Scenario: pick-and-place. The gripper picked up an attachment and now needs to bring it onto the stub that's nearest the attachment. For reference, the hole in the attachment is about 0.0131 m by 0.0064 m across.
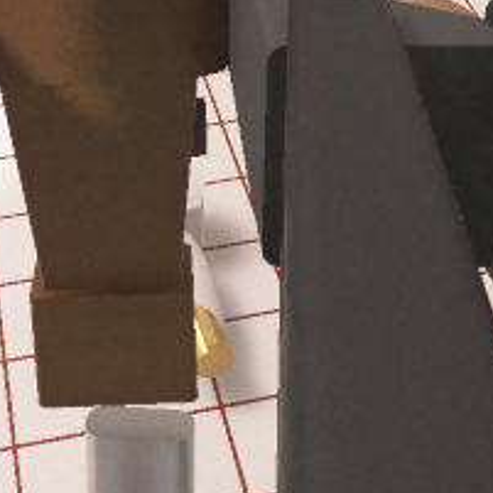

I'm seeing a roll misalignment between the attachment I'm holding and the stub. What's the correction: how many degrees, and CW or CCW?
6° CW

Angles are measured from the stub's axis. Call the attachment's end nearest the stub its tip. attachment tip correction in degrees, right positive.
-3

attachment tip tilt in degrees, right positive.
3

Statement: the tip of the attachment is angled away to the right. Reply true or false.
true

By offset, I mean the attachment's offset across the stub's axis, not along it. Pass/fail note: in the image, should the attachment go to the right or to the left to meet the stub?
To the right

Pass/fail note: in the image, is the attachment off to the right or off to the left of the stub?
Off to the left

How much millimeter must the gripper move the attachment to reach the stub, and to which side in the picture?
2.3 mm to the right
